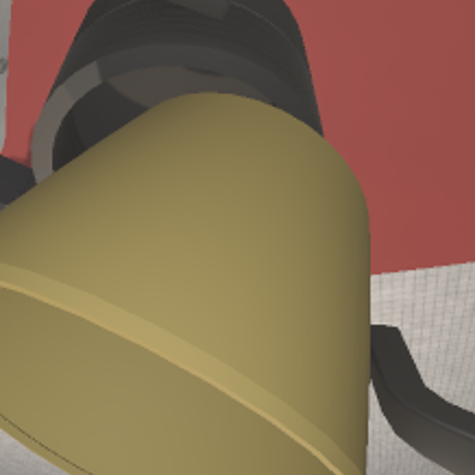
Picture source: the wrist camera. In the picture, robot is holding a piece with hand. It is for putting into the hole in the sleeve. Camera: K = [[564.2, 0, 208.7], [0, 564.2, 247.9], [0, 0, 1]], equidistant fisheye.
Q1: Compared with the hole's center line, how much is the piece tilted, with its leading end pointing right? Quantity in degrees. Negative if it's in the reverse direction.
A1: 21

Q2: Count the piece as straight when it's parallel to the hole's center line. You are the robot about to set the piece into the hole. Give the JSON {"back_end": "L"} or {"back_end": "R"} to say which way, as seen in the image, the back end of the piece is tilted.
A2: {"back_end": "L"}

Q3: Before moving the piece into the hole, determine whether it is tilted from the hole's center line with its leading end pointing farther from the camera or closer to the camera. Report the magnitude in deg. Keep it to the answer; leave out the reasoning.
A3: 2° closer

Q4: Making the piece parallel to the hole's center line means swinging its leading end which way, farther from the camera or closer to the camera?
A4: farther

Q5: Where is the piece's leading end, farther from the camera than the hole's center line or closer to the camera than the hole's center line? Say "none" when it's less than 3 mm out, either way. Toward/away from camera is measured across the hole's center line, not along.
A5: none
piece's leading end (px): (238, 206)
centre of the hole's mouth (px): (177, 176)
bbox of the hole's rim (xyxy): [52, 67, 305, 258]
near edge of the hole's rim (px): (177, 66)
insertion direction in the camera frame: [0.03, -0.75, 0.66]
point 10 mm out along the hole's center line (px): (174, 210)
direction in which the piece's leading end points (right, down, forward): [0.38, -0.71, 0.60]
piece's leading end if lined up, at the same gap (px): (174, 209)
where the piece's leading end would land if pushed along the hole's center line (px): (238, 173)
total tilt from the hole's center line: 21°
